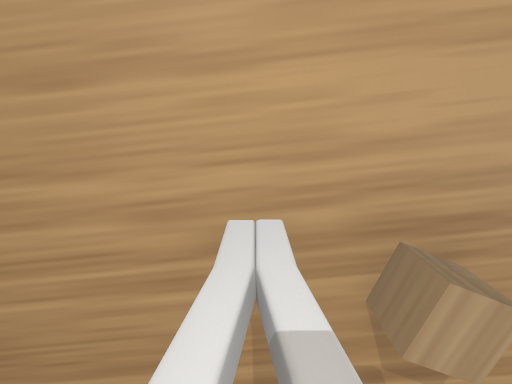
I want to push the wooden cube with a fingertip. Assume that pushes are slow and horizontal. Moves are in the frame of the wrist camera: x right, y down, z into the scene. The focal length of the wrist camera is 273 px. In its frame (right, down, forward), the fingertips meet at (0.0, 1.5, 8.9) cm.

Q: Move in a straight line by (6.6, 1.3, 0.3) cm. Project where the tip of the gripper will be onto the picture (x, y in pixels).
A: (449, 274)

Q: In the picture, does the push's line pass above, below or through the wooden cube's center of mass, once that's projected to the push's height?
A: Above it

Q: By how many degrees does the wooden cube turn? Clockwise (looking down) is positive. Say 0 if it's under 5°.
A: 38
